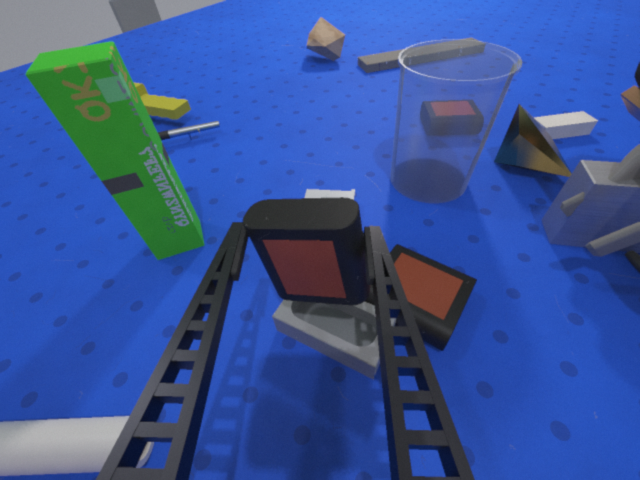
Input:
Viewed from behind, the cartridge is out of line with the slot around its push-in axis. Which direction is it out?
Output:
Counterclockwise

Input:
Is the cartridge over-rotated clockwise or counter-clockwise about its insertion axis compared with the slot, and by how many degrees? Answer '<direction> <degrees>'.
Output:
counter-clockwise 16

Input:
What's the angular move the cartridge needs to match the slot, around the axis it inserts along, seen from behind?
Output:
16 degrees clockwise

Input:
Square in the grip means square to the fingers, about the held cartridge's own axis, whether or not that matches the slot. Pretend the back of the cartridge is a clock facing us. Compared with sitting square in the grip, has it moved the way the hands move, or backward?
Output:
It has moved the way the hands move, 11°.

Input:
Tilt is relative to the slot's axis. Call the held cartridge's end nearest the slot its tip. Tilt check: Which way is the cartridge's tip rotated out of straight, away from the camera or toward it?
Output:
The tip is rotated 4° toward the camera.

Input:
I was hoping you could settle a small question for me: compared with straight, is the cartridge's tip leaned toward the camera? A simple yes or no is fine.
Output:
Yes

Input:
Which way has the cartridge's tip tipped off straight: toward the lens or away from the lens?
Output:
Toward the lens, by 4°.

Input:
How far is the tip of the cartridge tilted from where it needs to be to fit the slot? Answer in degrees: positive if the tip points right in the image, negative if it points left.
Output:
+8°

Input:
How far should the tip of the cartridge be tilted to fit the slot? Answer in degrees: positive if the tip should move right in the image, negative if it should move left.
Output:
-8°

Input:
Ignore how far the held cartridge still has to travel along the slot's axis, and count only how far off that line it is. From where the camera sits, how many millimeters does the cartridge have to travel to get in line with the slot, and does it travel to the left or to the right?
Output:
4 mm, to the right

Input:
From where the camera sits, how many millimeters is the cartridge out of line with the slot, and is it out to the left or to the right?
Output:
4 mm, to the left

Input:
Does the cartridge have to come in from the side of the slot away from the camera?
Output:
Yes

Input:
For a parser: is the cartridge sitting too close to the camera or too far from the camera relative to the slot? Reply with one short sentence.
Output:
It is too far from the camera.
